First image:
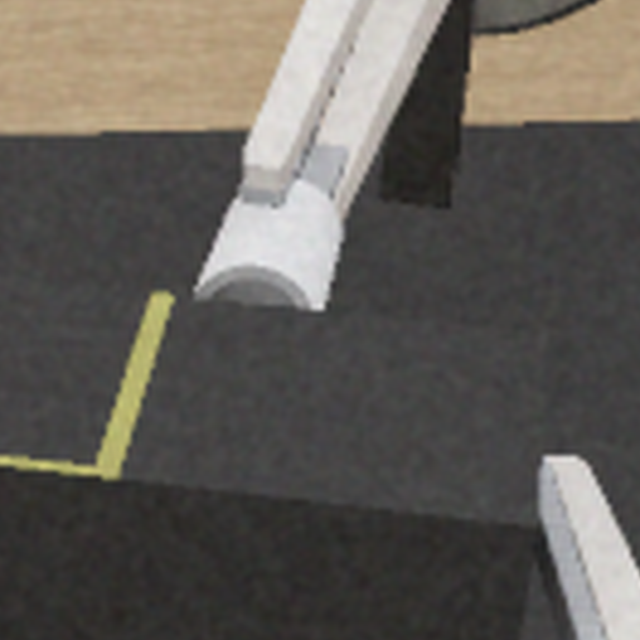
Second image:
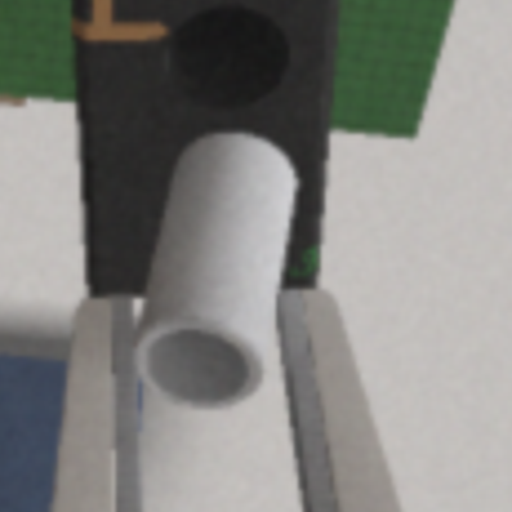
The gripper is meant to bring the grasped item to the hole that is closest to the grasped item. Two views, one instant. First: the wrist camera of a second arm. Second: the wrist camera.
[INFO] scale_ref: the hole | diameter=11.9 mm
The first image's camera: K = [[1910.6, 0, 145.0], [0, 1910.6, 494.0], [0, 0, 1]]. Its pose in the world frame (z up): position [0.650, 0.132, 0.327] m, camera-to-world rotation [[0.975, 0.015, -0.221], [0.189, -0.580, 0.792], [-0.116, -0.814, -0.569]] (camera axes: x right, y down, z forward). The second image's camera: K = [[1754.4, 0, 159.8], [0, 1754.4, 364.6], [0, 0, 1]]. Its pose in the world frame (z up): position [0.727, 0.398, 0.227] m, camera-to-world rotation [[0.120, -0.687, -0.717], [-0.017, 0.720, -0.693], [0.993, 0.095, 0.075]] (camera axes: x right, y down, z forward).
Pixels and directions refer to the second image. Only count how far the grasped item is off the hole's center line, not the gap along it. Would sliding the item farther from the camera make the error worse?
Yes

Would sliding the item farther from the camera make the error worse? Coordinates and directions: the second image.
Yes

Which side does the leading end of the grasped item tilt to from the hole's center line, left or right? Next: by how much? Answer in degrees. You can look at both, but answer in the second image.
12° right

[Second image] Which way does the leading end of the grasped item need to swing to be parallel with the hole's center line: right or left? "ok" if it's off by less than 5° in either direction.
left

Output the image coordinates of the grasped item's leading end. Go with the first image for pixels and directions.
(251, 326)

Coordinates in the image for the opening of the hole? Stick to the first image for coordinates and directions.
(307, 408)

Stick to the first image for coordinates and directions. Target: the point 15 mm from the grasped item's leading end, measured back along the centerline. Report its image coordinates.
(272, 265)

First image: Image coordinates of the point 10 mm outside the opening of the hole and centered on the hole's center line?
(321, 339)

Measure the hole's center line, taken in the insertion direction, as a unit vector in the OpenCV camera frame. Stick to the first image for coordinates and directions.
[-0.18, 0.63, -0.76]

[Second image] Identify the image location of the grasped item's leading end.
(235, 180)

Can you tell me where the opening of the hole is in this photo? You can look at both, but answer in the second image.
(227, 58)

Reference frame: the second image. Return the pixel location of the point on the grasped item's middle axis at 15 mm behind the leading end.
(212, 291)

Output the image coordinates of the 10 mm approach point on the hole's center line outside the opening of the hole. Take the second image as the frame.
(234, 125)

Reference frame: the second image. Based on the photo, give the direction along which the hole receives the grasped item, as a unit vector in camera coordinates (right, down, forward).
[-0.04, -0.72, 0.69]

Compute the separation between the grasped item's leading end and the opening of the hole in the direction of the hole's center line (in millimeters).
10.5

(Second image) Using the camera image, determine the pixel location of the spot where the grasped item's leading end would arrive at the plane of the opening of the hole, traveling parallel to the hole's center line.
(227, 109)

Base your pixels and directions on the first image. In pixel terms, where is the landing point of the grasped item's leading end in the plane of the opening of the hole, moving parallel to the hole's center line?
(233, 398)

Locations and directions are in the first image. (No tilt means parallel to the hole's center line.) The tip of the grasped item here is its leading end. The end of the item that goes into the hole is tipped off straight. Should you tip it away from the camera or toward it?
away

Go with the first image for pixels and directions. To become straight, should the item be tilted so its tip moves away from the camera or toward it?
It should be tilted so its tip moves away from the camera.
